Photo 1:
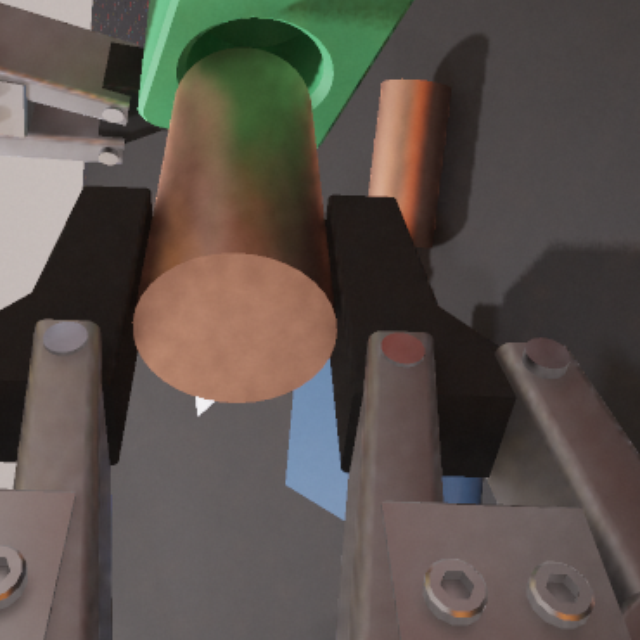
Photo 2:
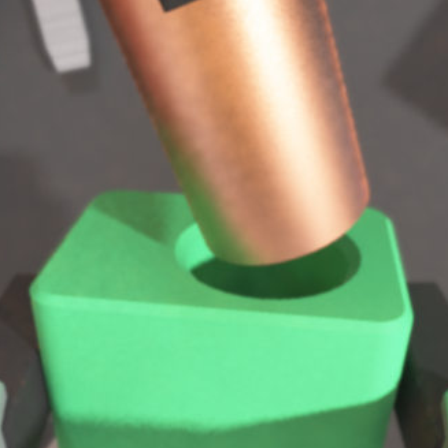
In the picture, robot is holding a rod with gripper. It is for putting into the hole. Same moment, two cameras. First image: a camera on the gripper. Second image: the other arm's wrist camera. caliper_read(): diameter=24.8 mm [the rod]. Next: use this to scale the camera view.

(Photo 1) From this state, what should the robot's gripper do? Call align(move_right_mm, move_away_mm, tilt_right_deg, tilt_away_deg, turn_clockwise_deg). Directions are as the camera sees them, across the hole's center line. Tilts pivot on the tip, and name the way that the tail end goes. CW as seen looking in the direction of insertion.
align(2.1, -1.4, 0, 21, 0)
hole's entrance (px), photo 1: (254, 76)
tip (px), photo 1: (242, 112)
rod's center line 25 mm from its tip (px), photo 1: (240, 188)
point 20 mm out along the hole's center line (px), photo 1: (254, 163)
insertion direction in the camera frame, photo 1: [0.01, -0.84, 0.55]
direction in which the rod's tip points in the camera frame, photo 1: [0.01, -0.59, 0.81]
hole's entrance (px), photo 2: (267, 249)
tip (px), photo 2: (283, 211)
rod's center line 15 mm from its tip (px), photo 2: (252, 118)
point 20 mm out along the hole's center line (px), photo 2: (276, 122)
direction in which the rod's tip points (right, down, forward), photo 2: [0.33, 0.74, 0.58]
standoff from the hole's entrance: 7.3 mm
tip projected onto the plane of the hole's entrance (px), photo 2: (280, 255)
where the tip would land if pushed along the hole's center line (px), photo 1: (243, 82)
